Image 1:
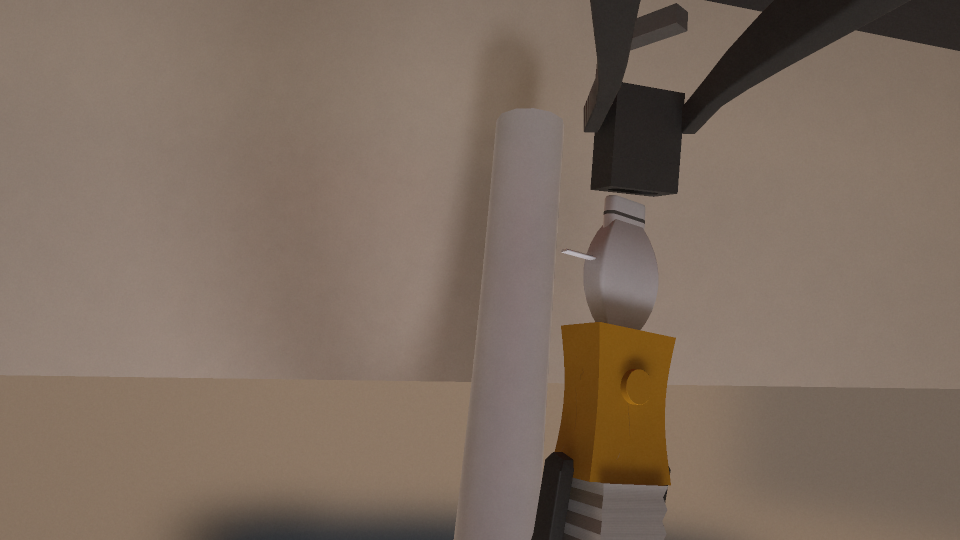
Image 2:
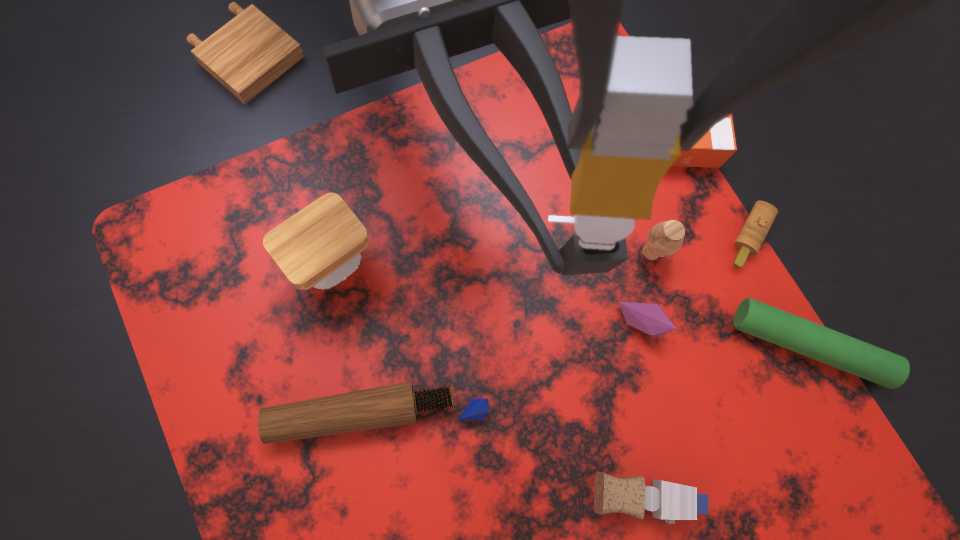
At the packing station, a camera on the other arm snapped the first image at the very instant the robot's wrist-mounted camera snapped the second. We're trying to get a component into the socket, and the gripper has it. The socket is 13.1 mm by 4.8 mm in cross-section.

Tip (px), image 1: [625, 201]
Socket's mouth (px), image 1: [633, 191]
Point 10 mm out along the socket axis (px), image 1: [630, 232]
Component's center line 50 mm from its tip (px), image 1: [613, 413]
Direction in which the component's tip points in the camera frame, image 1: [0.11, -0.97, 0.22]
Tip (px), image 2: [596, 244]
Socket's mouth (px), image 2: [600, 246]
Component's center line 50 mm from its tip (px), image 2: [621, 161]
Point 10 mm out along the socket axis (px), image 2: [609, 239]
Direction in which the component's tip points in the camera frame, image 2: [0.05, 0.39, 0.92]
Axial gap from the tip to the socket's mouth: 3 mm
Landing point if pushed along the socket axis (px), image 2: [594, 246]
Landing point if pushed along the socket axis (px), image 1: [626, 190]
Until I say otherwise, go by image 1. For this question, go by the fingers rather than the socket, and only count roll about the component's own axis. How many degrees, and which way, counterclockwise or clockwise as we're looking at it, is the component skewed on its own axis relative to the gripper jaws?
5 degrees clockwise
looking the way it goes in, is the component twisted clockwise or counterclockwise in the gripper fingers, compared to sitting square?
clockwise
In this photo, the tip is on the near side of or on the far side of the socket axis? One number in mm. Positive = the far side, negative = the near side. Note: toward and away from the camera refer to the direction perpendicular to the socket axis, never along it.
-1
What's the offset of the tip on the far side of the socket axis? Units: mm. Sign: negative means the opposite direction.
-1
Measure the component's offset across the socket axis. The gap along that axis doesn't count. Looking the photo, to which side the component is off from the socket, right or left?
Left
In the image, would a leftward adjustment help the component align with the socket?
No
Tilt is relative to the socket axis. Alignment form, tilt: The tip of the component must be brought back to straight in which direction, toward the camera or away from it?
The tip must be brought back 14° toward the camera.
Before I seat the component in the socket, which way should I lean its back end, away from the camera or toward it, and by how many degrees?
Away from the camera, by 14 degrees.
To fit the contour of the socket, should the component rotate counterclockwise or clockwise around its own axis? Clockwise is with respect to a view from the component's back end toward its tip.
Counterclockwise
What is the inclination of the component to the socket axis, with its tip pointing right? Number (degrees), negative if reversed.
-1
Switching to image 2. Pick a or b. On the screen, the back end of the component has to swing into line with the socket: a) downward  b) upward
a
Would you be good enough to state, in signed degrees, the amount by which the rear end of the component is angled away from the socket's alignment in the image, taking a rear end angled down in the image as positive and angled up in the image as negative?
-12°
